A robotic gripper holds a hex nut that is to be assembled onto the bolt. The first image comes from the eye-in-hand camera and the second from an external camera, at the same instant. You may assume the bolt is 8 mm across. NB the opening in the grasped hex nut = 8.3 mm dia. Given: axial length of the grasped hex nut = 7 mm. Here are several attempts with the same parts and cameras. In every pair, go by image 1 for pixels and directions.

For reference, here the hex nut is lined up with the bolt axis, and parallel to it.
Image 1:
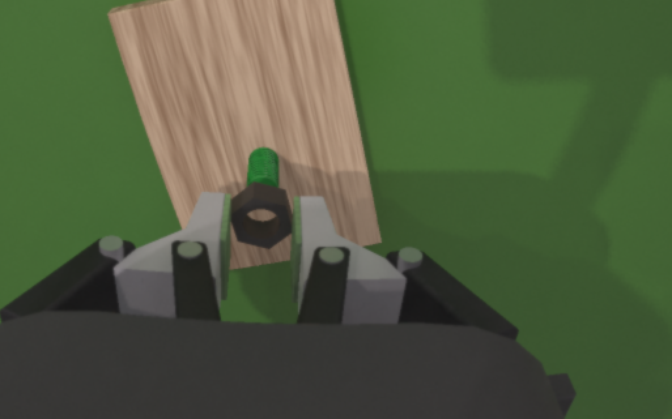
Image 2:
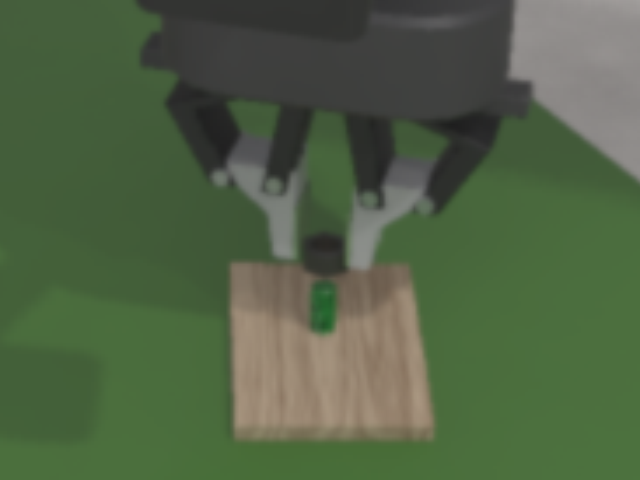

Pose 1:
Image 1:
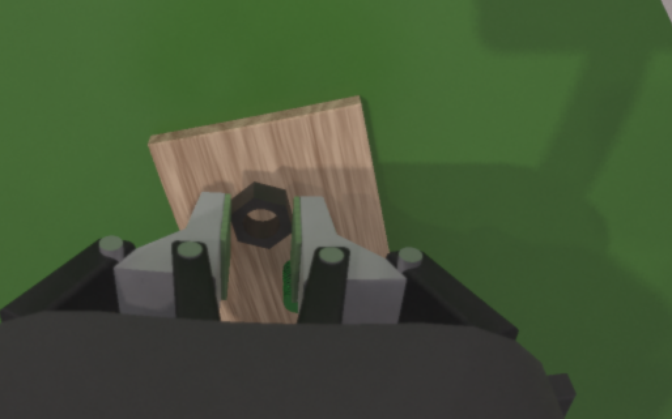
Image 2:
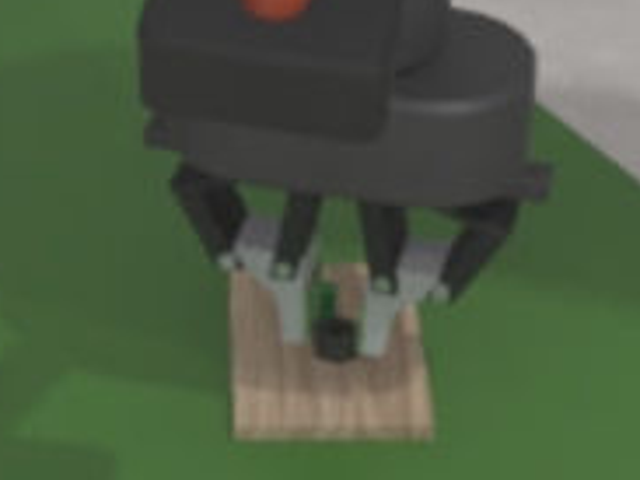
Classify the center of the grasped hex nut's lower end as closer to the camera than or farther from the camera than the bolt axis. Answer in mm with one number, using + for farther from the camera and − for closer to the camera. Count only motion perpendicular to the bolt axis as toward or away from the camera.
-31.8

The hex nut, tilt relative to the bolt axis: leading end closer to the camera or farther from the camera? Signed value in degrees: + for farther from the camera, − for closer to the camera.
0

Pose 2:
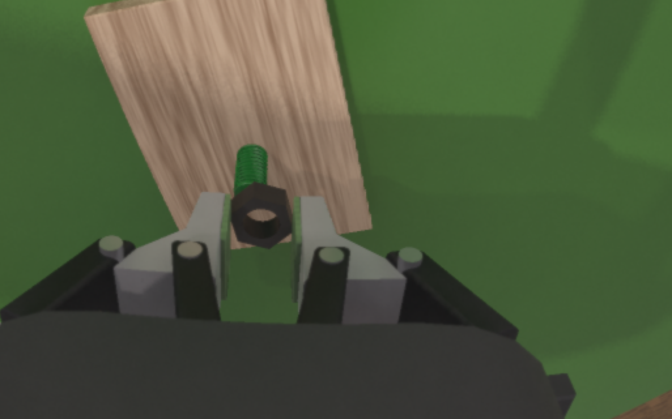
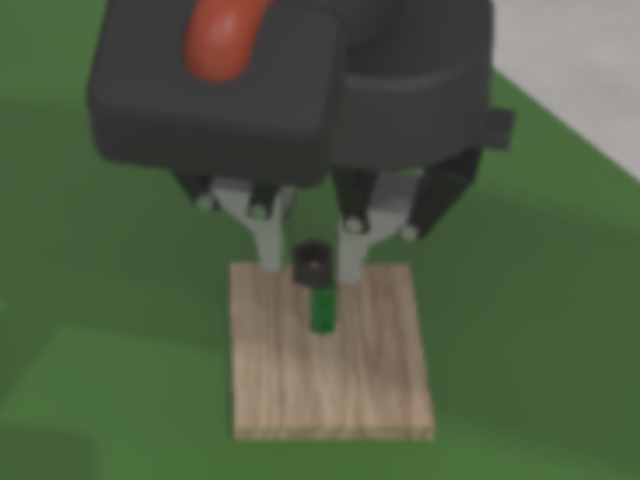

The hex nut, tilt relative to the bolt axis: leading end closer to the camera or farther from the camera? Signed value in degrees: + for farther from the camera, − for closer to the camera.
11

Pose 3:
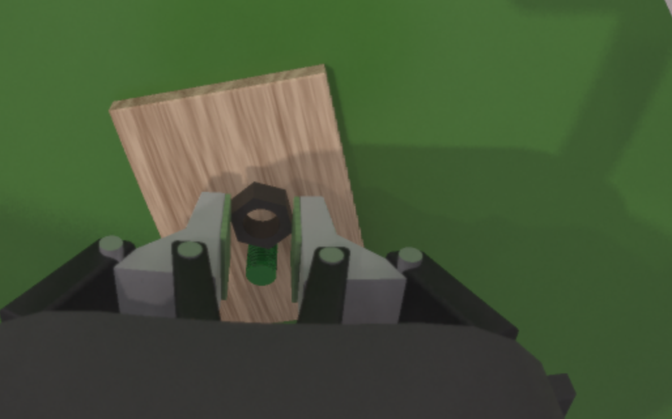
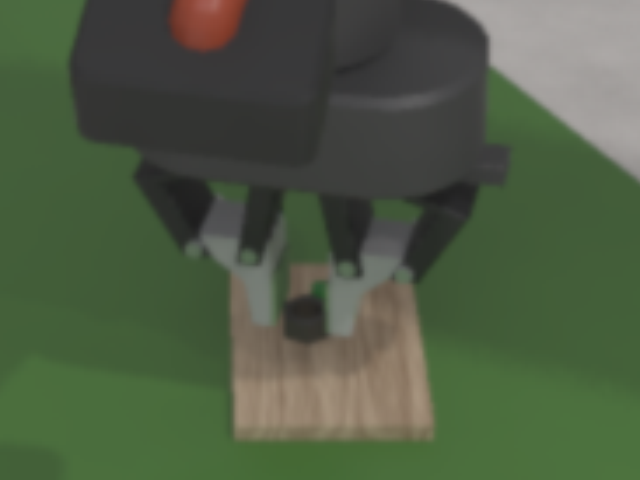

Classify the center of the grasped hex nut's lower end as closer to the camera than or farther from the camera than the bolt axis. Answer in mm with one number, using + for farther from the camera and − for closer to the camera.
-23.7

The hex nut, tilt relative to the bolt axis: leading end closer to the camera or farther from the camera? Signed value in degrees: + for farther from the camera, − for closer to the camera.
4

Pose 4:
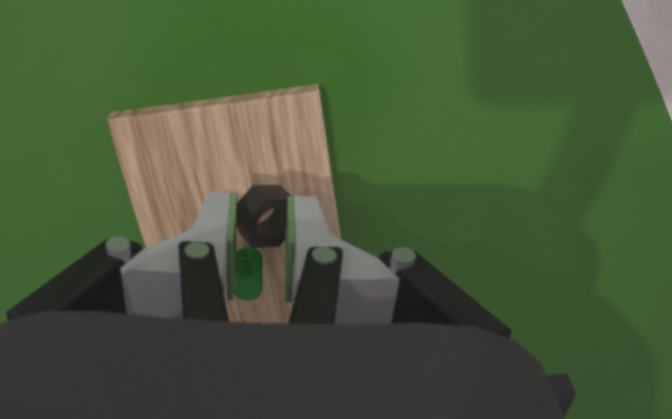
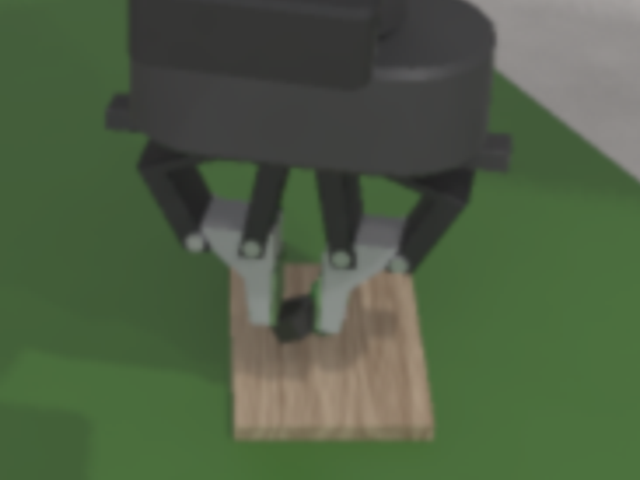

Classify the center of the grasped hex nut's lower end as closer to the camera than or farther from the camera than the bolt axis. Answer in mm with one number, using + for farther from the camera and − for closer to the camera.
-28.2

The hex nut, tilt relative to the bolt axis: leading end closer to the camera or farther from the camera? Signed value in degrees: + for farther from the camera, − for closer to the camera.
0
